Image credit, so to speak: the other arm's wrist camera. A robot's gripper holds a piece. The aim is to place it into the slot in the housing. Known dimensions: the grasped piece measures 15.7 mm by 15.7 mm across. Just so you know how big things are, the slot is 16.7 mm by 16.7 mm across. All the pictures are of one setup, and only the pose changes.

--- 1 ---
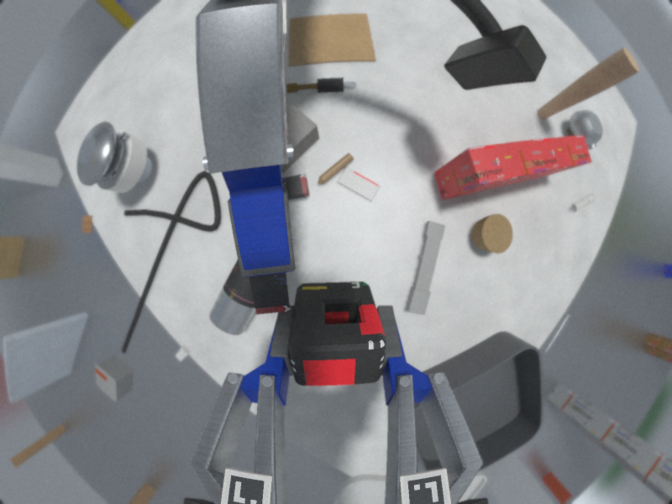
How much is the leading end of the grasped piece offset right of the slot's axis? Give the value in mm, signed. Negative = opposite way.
-33
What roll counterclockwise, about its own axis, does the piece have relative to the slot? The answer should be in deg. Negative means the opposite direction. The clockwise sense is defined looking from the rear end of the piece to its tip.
10
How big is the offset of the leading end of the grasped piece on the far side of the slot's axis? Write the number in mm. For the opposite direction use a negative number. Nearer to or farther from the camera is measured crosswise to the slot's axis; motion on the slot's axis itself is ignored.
6
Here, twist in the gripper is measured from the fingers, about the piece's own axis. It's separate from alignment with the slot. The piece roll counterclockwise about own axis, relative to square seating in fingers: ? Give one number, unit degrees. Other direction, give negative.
0
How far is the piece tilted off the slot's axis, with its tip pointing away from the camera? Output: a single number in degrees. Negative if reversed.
0
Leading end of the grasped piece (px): (273, 303)
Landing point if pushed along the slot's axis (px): (274, 309)
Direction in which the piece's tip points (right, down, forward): [0.01, 0.92, 0.40]

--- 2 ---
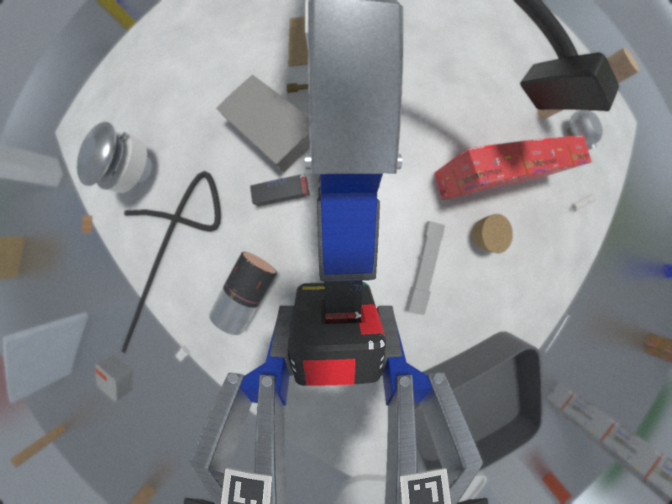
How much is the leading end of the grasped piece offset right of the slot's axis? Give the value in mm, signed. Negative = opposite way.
0
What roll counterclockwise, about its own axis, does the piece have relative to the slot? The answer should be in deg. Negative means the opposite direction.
0
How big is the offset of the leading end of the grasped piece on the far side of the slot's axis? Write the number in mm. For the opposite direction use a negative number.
0
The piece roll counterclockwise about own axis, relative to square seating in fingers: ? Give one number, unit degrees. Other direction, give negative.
0
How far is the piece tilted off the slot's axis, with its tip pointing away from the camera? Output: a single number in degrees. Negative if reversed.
0
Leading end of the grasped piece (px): (342, 309)
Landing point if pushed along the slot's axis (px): (342, 310)
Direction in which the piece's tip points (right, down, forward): [0.01, 0.92, 0.40]

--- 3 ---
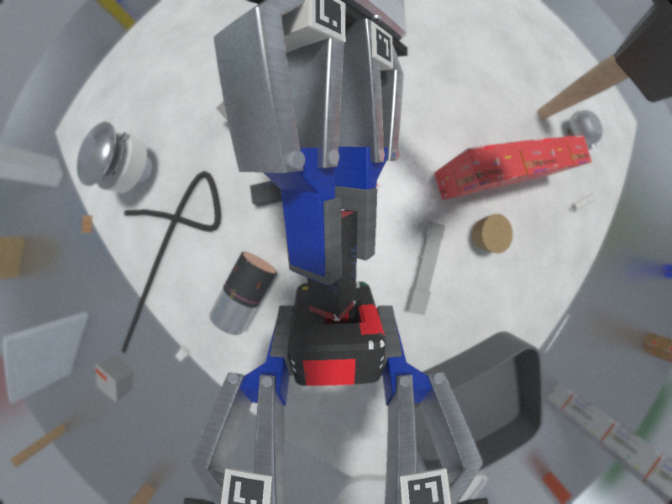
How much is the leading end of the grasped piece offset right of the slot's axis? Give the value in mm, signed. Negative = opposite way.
-4
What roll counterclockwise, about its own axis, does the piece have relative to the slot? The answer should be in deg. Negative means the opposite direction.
-34
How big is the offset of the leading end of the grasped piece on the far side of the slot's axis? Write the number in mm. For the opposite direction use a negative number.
0
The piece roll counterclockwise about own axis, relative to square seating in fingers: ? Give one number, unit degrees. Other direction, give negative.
6
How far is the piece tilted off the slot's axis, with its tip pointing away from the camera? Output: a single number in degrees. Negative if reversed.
0
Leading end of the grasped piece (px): (332, 308)
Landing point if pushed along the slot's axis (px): (333, 310)
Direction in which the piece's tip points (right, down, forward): [0.01, 0.92, 0.40]

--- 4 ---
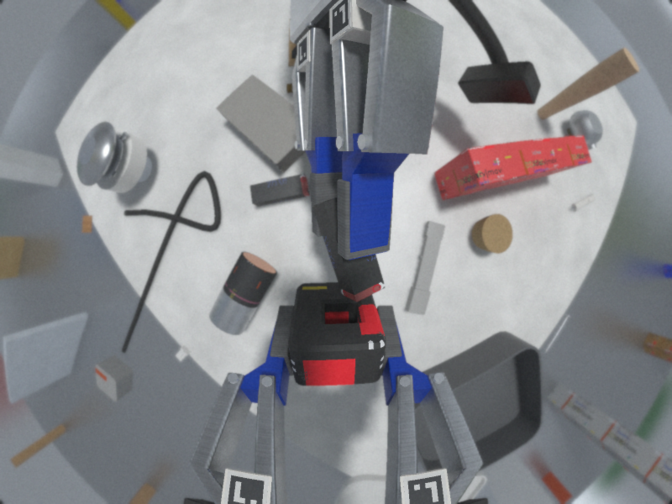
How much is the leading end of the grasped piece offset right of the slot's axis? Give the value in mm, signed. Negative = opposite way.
10
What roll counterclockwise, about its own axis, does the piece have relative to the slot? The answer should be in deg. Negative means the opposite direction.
23
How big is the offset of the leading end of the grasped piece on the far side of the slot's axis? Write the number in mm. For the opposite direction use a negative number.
5
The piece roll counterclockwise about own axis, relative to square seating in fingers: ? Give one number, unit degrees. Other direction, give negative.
2
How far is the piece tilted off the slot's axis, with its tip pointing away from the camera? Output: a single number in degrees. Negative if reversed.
-11
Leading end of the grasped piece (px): (363, 291)
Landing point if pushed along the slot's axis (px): (362, 304)
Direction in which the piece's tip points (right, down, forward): [0.31, 0.93, 0.18]

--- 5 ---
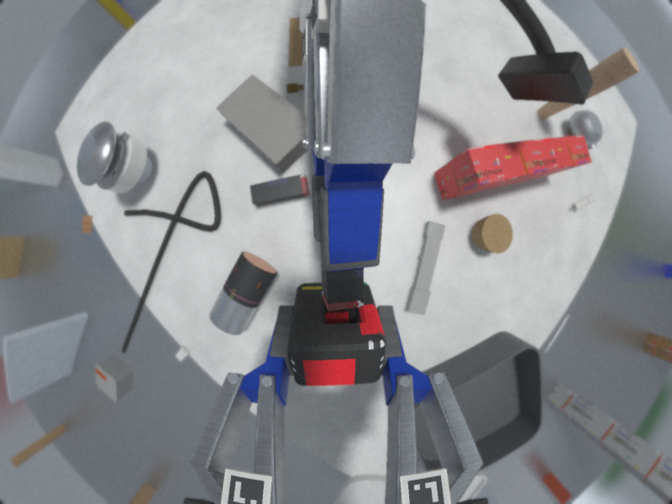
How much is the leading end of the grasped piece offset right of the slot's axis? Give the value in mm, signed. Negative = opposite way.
0
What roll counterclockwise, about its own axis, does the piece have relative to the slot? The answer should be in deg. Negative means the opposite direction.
9
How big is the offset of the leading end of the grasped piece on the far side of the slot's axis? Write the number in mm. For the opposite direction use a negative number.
0
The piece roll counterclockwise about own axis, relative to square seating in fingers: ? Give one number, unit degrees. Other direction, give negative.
0
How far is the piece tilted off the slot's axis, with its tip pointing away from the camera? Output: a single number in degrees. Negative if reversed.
-6
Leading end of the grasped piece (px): (341, 301)
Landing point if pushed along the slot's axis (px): (341, 310)
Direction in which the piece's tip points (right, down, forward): [0.02, 0.96, 0.29]

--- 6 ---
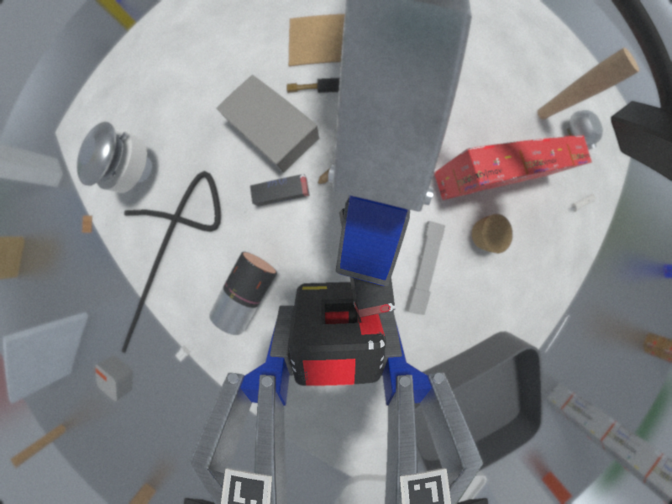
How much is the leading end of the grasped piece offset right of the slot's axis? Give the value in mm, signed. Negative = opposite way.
15
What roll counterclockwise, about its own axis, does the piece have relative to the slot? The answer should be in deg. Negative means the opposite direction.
3
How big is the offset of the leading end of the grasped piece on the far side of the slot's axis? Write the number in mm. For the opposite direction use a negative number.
-4
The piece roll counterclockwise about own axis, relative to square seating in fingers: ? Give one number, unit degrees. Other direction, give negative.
26
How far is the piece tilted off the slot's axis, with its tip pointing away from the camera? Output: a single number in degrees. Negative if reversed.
-17
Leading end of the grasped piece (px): (374, 308)
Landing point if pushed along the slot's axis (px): (373, 316)
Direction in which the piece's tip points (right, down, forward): [0.17, 0.98, 0.10]

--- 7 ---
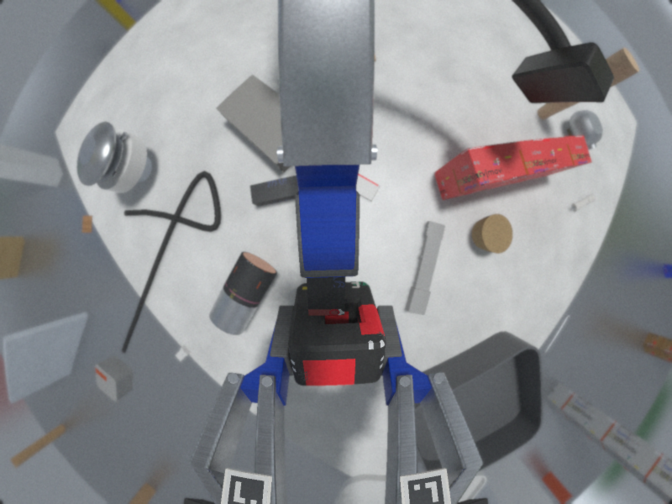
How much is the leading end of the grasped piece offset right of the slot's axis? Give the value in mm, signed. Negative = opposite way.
-7
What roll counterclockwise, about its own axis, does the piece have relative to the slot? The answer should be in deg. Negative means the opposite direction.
0
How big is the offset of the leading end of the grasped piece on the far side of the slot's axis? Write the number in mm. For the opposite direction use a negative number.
0
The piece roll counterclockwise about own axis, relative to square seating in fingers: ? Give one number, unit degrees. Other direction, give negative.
0
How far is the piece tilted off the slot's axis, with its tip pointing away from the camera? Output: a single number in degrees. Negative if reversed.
1
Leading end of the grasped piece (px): (326, 305)
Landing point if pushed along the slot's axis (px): (326, 311)
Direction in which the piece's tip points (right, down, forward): [-0.01, 0.91, 0.42]
